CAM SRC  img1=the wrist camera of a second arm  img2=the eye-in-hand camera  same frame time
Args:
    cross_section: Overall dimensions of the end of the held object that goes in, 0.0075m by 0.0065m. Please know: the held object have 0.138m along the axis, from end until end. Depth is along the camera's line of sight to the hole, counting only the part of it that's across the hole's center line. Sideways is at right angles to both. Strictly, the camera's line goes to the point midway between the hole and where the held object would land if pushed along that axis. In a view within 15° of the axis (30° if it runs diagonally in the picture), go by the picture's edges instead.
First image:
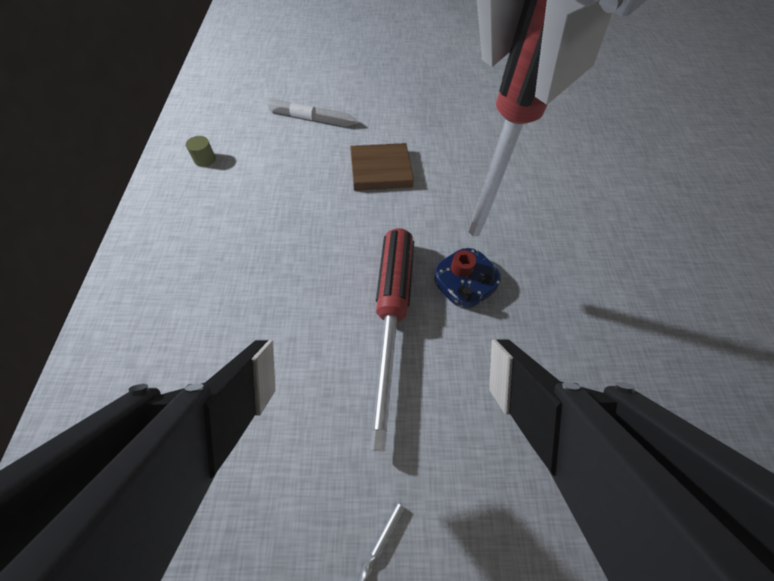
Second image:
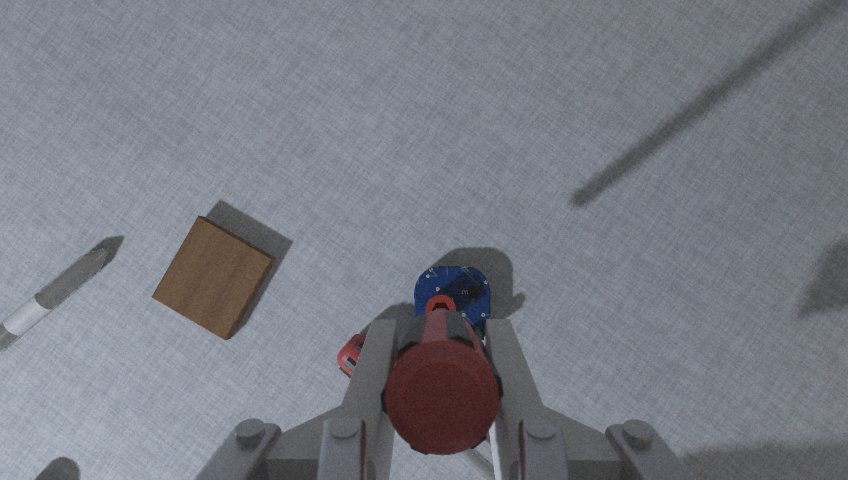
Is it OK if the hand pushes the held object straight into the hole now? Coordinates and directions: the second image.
Yes. It's lined up and straight, so slide it straight in.
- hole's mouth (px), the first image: [464, 259]
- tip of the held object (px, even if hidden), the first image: [474, 232]
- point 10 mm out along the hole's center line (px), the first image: [468, 249]
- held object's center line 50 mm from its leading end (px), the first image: [499, 162]
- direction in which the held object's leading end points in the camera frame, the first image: [-0.03, 0.50, 0.87]
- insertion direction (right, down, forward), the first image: [-0.03, 0.50, 0.87]
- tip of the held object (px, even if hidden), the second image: [440, 316]
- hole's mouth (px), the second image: [440, 310]
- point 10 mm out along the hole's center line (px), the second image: [440, 312]
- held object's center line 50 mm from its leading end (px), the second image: [441, 331]
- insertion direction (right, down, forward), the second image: [0.03, 0.04, 1.00]
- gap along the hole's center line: 27.1 mm
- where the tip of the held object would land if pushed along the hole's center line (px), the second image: [440, 310]
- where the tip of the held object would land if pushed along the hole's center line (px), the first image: [464, 259]
